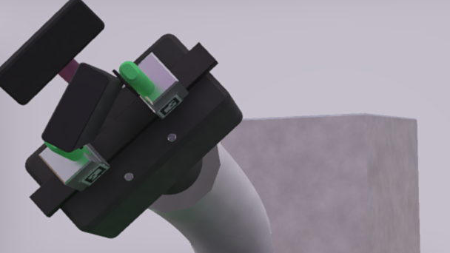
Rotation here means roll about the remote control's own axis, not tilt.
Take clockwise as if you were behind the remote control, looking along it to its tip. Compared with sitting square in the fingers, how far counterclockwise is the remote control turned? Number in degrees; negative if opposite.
-19
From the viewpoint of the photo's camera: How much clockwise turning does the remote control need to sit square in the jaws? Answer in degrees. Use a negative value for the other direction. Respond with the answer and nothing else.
19
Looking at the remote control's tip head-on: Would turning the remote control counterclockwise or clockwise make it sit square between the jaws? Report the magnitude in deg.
Clockwise, 19°
